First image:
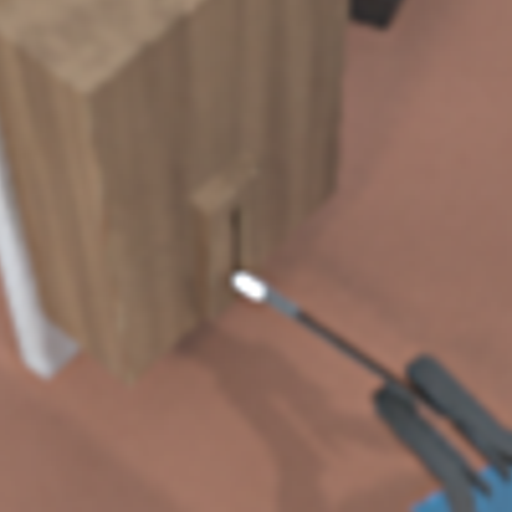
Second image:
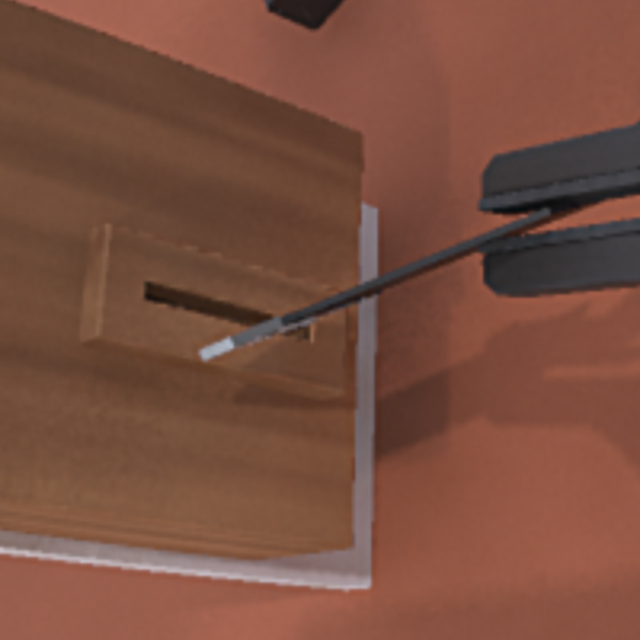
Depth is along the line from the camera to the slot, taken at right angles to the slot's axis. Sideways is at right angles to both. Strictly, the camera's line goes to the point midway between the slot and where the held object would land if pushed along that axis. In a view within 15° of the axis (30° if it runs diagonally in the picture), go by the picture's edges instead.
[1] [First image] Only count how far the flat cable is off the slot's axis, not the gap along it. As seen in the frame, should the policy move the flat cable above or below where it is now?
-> Above
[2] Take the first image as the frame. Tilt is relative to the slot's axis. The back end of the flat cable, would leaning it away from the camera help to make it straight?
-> No
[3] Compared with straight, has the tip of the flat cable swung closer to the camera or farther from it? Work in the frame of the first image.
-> closer
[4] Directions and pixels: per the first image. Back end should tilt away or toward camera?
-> toward
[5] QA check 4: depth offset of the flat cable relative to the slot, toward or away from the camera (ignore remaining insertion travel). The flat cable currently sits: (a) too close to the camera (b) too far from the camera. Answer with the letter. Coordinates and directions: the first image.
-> a
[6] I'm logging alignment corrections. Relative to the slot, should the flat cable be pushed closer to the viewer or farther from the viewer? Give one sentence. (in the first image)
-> It should be pushed farther from the viewer.
